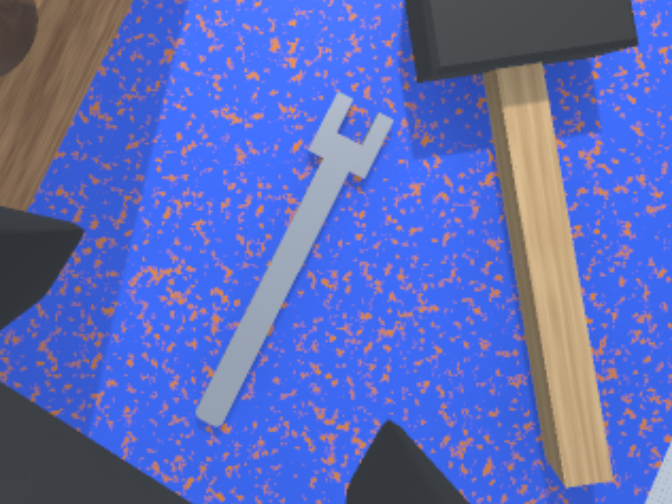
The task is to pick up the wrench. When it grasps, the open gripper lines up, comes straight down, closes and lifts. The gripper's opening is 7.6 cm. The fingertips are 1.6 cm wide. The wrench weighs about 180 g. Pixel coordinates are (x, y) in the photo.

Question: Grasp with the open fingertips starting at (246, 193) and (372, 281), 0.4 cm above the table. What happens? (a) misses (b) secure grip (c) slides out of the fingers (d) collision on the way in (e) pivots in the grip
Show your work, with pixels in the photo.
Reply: Way in: clear.
The fingers overlap it by 0.4 cm from their tips.
Width at the pads: 1.5 cm
Once gripped, the pads press on it head-on.
Weight: about 180 g
Center of mass: (295, 244), 0.7 cm horizontally from the middle of where it's gripped
The pads can hold that.
Answer: b
